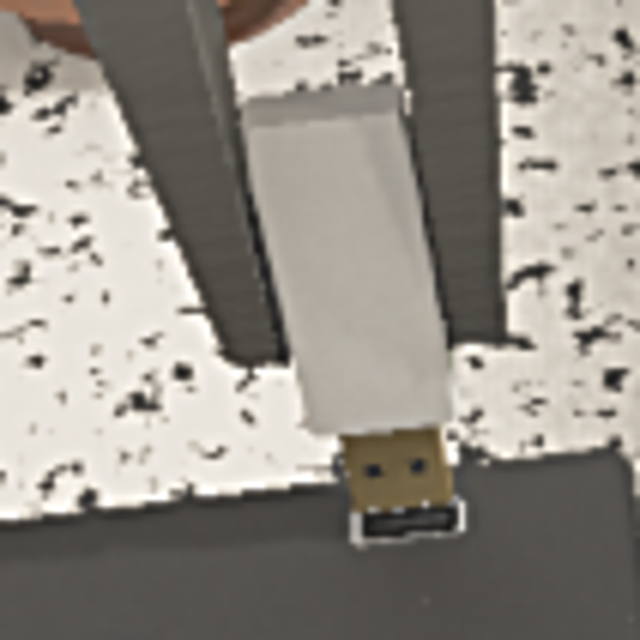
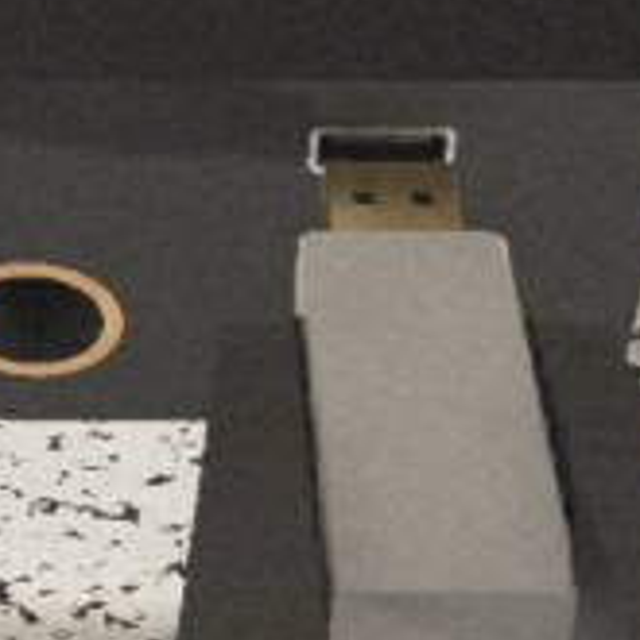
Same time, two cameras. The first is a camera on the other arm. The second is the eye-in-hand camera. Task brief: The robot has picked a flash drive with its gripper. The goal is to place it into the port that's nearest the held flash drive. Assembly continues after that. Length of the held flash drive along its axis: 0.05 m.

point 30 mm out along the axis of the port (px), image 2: (408, 412)
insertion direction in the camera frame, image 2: [0.01, -0.66, 0.75]
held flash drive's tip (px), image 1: (404, 498)
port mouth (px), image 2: (381, 150)
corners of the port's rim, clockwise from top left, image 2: (317, 132), (449, 132), (444, 168), (315, 168)
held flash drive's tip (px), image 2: (386, 177)
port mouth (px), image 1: (408, 522)
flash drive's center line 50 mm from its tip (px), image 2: (450, 623)
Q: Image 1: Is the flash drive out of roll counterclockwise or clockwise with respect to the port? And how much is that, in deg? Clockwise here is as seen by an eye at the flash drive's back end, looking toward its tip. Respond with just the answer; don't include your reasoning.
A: clockwise, 0.6 deg
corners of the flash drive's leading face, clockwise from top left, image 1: (356, 493), (453, 482), (453, 503), (355, 514)
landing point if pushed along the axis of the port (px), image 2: (383, 149)
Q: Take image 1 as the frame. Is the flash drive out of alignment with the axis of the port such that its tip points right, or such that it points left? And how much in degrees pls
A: left, 1.5 deg
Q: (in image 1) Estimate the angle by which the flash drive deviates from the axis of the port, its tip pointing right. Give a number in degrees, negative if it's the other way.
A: -1.5
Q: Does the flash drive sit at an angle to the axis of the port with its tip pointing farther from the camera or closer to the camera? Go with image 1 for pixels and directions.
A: closer
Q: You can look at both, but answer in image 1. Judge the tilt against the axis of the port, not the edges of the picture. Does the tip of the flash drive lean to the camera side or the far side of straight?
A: It leans to the camera side, by 8.1°.
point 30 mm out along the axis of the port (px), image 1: (361, 325)
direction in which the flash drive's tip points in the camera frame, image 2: [0.01, -0.55, 0.84]
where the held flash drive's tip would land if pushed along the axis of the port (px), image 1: (409, 520)
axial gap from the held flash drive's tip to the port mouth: 3.7 mm
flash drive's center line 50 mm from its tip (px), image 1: (322, 107)
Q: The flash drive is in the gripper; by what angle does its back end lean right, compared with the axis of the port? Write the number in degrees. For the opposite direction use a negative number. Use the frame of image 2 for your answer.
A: 1.4
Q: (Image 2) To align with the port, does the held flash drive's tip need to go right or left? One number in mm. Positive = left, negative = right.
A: 0.1
